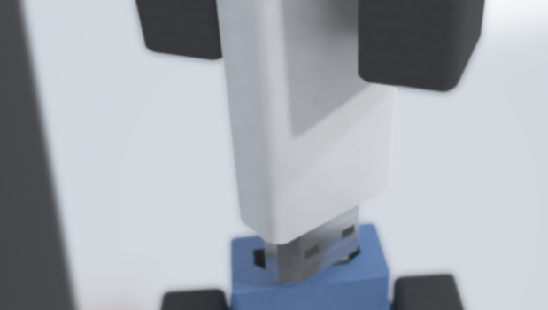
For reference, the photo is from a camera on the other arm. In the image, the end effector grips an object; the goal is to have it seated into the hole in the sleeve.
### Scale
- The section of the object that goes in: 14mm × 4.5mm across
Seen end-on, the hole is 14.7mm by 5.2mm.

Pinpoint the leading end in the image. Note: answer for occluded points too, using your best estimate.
(319, 258)

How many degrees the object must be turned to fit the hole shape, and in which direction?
34° clockwise

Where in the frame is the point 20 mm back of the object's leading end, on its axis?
(317, 124)

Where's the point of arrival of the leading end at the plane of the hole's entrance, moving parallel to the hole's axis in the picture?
(319, 265)

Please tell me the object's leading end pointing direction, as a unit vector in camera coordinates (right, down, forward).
[0.00, 0.81, 0.59]

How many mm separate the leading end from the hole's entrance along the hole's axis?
1 mm

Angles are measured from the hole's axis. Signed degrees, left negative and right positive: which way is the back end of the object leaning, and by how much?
+2°

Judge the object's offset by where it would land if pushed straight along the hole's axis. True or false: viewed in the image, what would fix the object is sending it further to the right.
False

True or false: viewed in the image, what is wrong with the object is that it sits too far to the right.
True

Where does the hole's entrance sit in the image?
(307, 255)

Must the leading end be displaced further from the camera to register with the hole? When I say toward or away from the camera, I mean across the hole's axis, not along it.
yes

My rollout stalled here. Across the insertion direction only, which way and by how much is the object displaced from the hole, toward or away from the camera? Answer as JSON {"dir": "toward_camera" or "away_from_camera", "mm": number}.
{"dir": "toward_camera", "mm": 2}

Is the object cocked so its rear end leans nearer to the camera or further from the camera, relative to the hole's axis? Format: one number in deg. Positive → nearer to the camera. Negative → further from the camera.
-1

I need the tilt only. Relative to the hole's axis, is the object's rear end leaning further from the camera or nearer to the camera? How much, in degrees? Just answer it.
1 degree further
